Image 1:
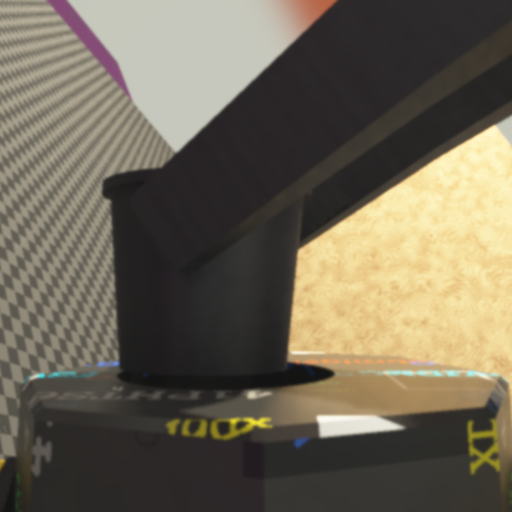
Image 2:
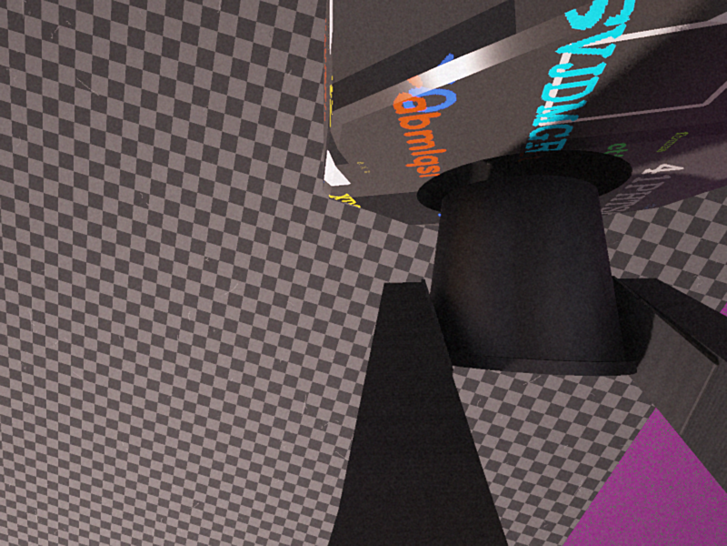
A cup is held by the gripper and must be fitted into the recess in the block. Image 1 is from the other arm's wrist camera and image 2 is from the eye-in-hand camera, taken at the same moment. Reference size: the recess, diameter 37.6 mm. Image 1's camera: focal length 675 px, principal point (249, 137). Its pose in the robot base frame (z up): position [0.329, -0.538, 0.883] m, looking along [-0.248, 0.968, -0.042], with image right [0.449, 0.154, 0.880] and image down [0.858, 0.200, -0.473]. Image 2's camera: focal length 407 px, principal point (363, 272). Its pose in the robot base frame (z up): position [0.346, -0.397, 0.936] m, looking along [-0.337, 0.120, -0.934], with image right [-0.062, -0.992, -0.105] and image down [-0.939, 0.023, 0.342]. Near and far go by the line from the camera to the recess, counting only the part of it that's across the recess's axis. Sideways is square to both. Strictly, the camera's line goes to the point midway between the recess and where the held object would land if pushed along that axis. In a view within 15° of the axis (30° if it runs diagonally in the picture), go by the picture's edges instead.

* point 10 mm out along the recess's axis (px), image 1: (226, 313)
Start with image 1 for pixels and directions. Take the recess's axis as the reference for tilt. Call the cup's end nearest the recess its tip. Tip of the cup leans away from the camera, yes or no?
No
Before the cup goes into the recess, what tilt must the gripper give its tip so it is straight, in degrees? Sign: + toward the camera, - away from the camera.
-3°
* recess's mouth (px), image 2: (515, 190)
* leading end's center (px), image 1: (203, 367)
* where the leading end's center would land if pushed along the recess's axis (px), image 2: (514, 196)
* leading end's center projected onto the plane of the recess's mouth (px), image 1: (203, 372)
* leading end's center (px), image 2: (515, 200)
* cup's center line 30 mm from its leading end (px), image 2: (515, 353)
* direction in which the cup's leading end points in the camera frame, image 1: [-0.01, 0.97, -0.25]
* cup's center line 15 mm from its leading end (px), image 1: (205, 279)
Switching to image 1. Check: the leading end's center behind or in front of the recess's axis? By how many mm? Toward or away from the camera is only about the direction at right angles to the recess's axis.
0.0 mm
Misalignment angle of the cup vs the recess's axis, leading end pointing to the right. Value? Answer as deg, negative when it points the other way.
-1
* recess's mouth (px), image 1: (226, 372)
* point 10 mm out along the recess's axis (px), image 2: (518, 242)
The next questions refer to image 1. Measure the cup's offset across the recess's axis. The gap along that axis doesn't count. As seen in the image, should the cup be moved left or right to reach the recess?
Right
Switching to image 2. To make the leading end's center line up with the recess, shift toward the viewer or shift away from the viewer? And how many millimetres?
toward, 4.0 mm
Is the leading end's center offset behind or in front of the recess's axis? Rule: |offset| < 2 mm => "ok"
behind
